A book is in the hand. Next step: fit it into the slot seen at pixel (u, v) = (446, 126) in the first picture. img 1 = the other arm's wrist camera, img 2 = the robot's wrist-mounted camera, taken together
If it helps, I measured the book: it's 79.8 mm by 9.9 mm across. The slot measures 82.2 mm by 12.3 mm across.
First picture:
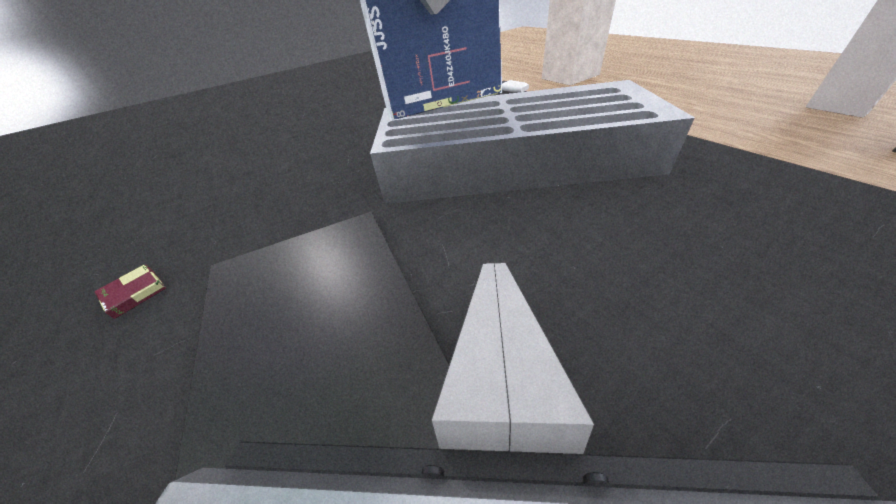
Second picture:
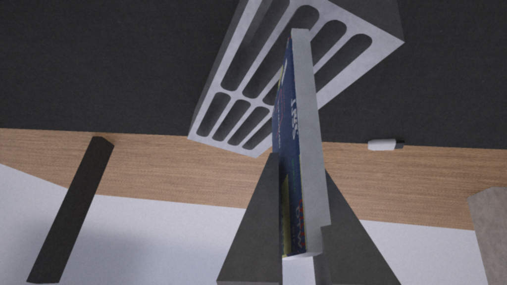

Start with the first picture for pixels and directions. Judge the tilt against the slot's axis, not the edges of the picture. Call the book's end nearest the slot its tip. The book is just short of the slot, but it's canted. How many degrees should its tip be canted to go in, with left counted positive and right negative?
+2°
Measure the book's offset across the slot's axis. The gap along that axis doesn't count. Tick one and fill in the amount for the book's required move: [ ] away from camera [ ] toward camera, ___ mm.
Toward camera, 11 mm
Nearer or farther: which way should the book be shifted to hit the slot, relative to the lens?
Nearer
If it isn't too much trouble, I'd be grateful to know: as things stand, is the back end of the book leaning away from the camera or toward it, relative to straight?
Away
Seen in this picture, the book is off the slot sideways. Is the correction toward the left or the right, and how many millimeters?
Toward the left, 2 mm
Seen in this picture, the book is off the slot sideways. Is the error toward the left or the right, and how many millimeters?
Toward the right, 2 mm
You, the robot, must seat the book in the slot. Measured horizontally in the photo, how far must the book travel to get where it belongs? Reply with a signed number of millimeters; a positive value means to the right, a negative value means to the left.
-2 mm
